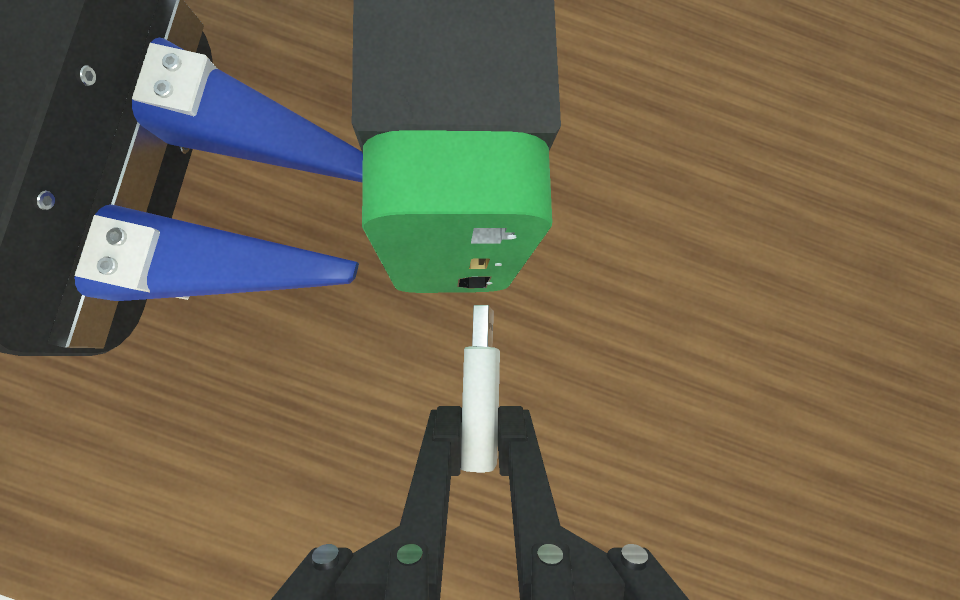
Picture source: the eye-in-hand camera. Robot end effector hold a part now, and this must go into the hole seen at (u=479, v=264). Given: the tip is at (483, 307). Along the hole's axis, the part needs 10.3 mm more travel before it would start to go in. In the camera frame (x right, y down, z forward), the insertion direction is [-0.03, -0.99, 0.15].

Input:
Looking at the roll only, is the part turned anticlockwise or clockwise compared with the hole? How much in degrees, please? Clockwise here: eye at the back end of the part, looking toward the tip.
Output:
Anticlockwise, 12.2°
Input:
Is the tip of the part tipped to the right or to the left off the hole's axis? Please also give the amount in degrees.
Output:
Right, 3.1°
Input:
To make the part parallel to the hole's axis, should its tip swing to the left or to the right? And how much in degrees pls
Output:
Left, 3.1°
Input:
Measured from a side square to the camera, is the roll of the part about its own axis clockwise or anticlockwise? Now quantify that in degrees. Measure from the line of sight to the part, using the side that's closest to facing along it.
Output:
Anticlockwise, 7.9°
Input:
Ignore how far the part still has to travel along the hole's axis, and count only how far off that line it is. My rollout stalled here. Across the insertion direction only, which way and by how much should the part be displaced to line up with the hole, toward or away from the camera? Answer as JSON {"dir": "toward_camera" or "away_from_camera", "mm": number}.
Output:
{"dir": "toward_camera", "mm": 12.4}
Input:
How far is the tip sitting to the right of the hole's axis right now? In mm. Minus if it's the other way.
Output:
1.0
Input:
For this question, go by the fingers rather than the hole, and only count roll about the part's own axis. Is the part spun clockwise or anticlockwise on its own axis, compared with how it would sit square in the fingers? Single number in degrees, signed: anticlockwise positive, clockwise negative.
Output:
8.1
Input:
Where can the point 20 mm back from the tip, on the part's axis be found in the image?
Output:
(481, 375)
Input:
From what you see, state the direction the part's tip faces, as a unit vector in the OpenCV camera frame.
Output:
[0.03, -0.99, 0.14]
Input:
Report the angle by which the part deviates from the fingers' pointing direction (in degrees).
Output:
64.6°
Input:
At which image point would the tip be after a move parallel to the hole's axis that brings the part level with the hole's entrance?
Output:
(482, 273)
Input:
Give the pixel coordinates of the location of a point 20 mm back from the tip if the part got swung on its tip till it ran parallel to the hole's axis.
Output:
(485, 375)
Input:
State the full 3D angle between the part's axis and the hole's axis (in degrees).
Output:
3.2°
